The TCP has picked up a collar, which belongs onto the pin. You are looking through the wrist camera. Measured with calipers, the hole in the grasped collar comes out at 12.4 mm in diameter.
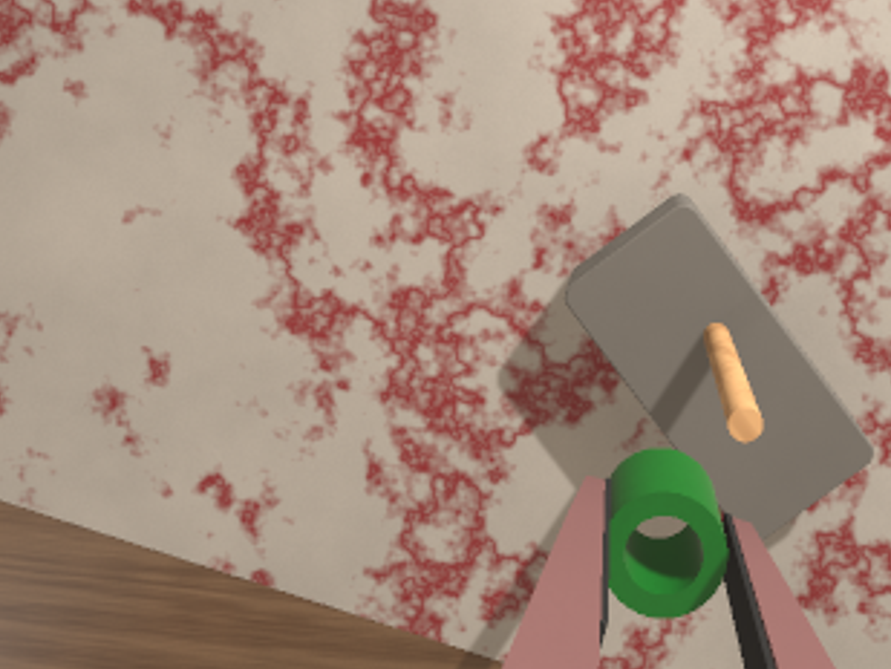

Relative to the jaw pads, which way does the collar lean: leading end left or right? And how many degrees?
Left, 1°
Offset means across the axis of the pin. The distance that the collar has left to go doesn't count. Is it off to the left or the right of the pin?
left
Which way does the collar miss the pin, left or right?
left
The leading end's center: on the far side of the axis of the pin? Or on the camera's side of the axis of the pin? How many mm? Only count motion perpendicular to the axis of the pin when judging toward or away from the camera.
Far side, 2.9 mm
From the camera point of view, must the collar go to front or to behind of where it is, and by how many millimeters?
To front, 2.9 mm
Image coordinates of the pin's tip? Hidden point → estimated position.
(745, 424)
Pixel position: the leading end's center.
(659, 503)
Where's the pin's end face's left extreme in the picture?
(728, 427)
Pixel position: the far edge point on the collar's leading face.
(669, 558)
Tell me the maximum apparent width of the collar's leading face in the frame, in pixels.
113 px
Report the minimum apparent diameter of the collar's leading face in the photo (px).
111 px
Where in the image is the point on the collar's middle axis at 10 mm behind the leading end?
(662, 539)
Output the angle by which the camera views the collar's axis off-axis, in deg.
31°
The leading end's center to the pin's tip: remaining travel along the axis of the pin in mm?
15.6 mm
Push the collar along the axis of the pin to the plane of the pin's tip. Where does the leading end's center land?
(656, 455)
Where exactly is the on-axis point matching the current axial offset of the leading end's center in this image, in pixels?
(759, 468)
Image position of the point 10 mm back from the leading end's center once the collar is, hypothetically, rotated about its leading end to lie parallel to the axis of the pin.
(661, 540)
